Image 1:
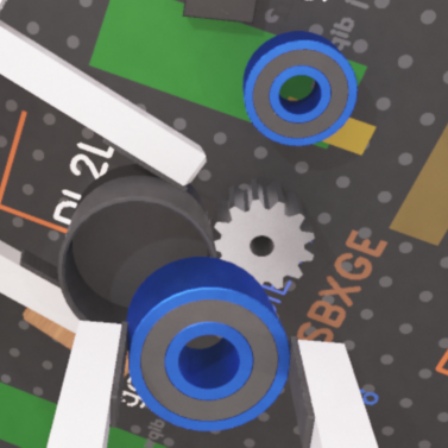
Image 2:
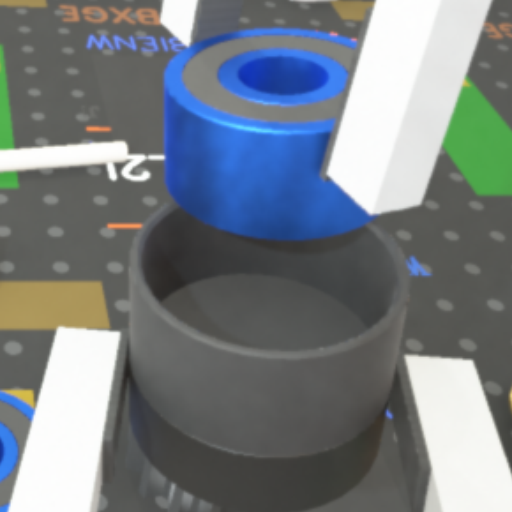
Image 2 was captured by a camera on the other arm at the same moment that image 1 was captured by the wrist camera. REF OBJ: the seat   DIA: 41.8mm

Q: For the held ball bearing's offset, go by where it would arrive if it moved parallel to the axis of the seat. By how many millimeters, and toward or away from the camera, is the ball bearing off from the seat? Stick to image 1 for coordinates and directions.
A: 14.9 mm away from the camera.
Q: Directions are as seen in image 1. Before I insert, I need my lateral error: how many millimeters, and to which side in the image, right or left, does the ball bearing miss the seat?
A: 16.8 mm, right
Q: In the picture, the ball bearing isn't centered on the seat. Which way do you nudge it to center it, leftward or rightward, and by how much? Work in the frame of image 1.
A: Leftward, 16.8 mm
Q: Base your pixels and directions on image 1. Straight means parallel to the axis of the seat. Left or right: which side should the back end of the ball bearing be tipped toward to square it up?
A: Left
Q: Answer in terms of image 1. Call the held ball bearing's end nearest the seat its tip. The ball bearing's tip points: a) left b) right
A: a
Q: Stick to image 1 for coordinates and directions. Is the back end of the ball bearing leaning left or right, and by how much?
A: Right, 3.3°
